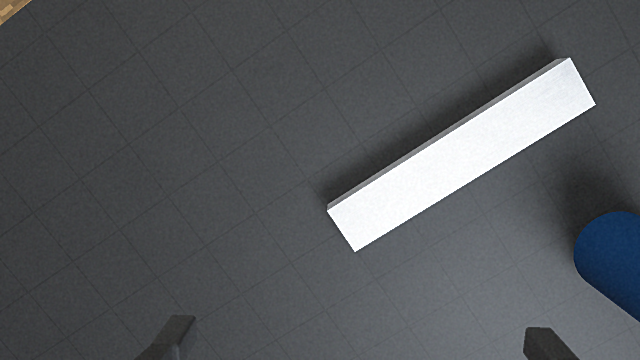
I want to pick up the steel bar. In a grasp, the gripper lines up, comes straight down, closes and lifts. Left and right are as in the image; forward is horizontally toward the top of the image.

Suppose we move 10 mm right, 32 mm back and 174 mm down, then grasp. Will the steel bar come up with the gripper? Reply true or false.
false

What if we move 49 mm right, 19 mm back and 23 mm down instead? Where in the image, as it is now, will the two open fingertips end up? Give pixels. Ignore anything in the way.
(351, 343) and (629, 353)

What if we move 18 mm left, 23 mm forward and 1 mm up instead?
(132, 260) and (470, 271)

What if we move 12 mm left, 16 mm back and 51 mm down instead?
(206, 299) and (441, 307)
